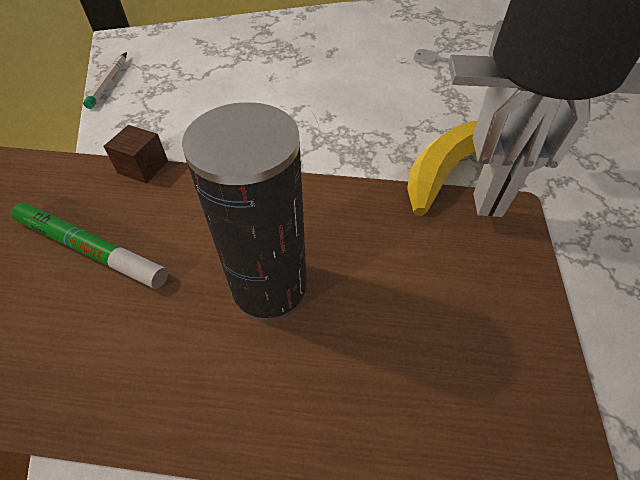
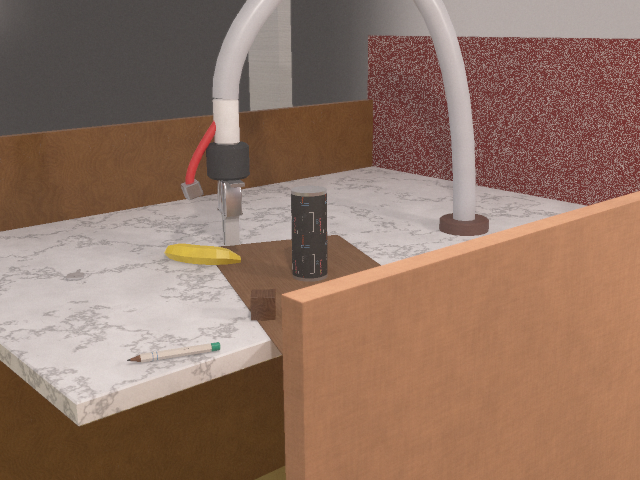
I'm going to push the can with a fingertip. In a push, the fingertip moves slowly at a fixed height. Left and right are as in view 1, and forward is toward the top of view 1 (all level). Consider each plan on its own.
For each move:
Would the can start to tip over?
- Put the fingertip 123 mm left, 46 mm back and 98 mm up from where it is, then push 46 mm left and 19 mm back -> Yes
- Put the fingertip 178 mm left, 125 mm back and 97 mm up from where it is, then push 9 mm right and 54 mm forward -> Yes
